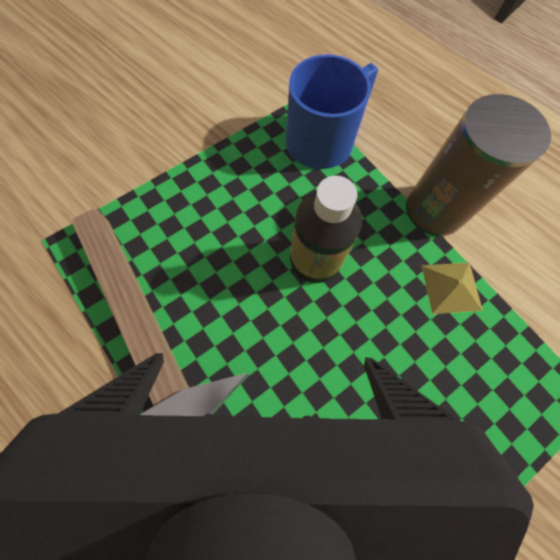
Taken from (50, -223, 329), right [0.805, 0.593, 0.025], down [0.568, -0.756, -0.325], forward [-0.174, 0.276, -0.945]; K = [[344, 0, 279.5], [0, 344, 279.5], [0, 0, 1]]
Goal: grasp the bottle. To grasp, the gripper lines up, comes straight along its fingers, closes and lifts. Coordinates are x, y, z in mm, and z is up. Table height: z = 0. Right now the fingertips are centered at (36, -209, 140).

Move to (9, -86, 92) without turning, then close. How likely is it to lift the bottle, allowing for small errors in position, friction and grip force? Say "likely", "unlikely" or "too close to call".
likely
